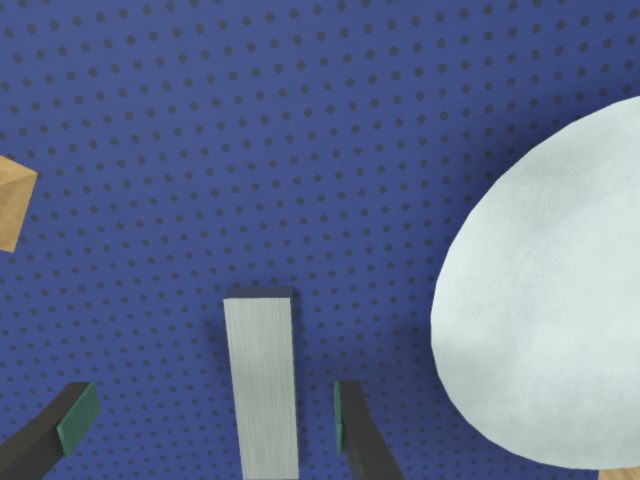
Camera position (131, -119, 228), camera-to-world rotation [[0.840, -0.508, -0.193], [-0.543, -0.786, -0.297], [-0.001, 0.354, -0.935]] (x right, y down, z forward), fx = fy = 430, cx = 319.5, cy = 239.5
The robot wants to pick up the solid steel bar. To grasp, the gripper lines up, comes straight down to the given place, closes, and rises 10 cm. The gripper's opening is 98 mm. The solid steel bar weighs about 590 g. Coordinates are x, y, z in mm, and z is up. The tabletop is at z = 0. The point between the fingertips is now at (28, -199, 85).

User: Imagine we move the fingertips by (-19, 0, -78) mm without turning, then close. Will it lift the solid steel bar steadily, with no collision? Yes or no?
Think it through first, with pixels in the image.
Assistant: Open fingertips: (137, 319) and (303, 317)
Their height above the table: 7 mm
Way in: clear.
The fingers overlap it by 7 mm from their tips.
Width at the pads: 40 mm
Once gripped, the pads press on it about 10° from head-on.
Weight: about 590 g
Center of mass: (265, 389), 52 mm horizontally from the middle of where it's gripped
That's more twist than the pads can resist.
Answer: No

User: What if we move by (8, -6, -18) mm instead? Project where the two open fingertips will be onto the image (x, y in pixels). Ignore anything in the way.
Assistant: (140, 370) and (356, 368)

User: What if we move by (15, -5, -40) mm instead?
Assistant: (165, 334) and (362, 332)

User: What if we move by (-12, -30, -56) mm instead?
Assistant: (167, 372) and (341, 371)

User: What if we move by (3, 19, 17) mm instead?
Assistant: (44, 388) and (313, 386)
